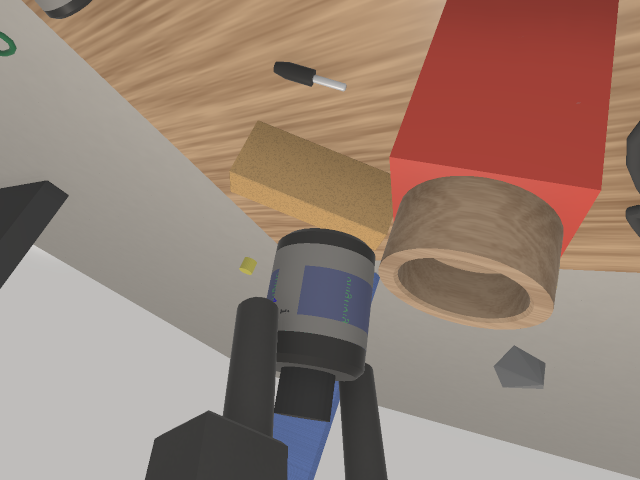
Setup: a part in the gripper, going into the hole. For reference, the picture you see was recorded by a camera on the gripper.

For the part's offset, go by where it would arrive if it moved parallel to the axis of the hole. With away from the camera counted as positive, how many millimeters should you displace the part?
9.2 mm
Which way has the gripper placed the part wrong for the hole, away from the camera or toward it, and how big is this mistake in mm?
Toward the camera, 9.2 mm.
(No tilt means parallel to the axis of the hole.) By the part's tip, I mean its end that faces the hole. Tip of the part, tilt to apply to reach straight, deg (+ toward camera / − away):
-3.4°
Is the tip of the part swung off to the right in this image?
No.
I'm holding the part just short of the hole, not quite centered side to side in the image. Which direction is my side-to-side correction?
Rightward.
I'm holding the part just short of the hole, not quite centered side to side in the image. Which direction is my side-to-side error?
Leftward.
